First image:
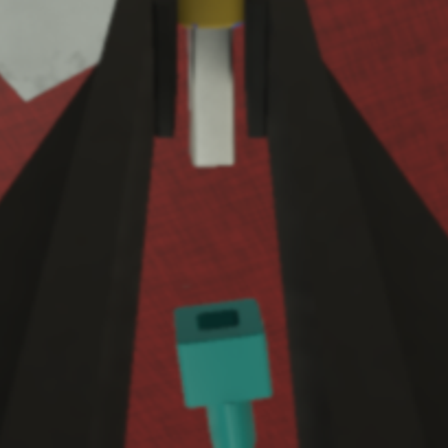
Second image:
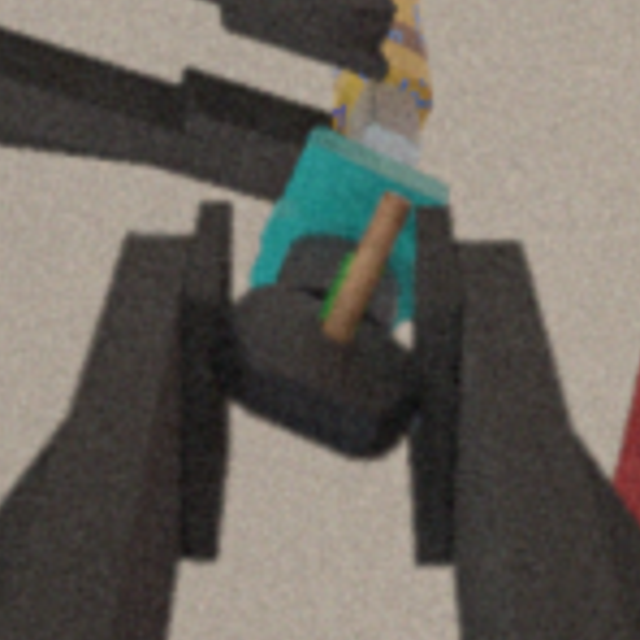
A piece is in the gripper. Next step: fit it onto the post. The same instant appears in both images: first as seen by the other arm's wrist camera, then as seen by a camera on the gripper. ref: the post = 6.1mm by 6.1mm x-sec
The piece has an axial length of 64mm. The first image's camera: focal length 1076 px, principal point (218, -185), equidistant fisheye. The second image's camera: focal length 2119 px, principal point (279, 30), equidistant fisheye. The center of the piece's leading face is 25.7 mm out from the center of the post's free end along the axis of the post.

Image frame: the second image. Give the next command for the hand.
Swing the piece's back end 2° right and 7° down in the image, pivoting on its leading end. Shift the piece 2.8 mm right and 1.5 mm down in the image. Then guide it straight on.
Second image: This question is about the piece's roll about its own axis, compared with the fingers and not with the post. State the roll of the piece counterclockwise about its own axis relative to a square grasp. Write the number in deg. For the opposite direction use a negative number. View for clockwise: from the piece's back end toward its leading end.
-23
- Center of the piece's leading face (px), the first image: (217, 319)
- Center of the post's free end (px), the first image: (212, 157)
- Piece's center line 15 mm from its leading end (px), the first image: (228, 402)
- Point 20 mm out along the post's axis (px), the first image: (214, 277)
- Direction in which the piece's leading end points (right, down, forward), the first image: [-0.11, -0.99, 0.01]
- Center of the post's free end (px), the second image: (384, 161)
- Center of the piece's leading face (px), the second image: (354, 222)
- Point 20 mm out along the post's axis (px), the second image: (386, 220)
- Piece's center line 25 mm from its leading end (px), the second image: (340, 280)
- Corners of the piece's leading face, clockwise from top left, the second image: (316, 123), (453, 185), (391, 320), (255, 258)
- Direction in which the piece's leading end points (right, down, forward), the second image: [0.08, -0.08, 0.99]
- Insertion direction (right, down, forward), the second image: [0.04, -0.20, 0.98]
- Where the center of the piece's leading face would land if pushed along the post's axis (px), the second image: (355, 146)
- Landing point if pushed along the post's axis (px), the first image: (215, 165)
